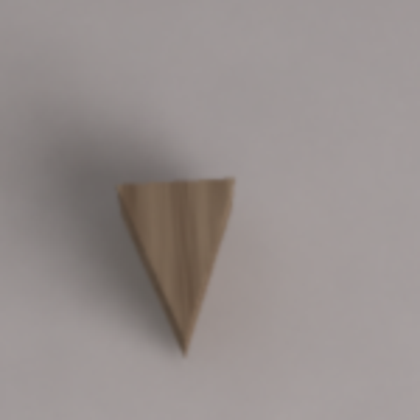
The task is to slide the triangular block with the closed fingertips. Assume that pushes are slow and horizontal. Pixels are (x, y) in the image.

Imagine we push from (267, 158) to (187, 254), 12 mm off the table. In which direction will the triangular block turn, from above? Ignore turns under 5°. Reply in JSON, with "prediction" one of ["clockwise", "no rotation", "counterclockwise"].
{"prediction": "clockwise"}
